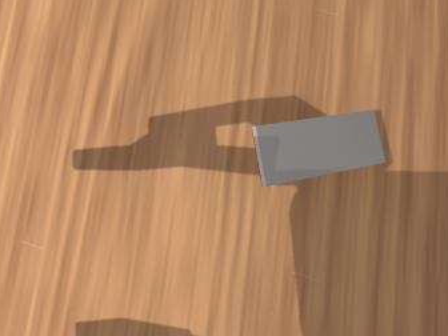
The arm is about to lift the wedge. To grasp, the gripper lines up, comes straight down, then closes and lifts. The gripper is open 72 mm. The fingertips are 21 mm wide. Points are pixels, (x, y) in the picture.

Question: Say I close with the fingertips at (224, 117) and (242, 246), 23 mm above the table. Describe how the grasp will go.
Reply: The fingers miss it, and close on air.
